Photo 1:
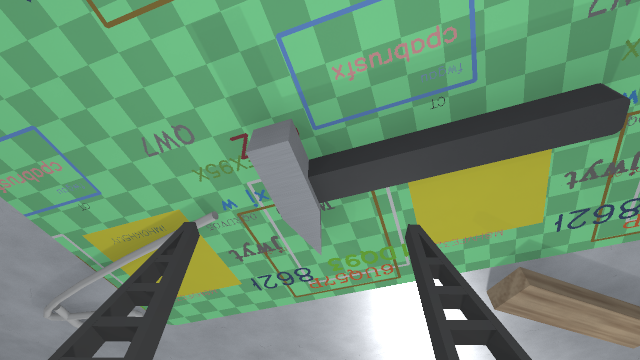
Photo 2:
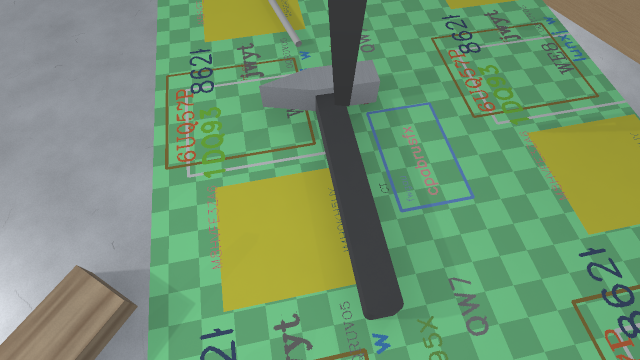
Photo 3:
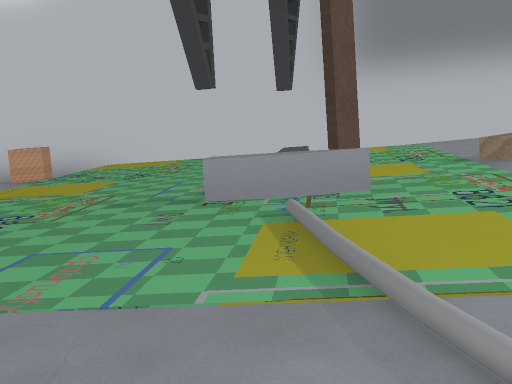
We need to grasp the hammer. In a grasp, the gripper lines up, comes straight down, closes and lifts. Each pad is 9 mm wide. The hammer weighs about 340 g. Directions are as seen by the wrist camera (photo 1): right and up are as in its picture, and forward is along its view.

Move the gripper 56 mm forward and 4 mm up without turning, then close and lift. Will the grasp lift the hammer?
Yes.
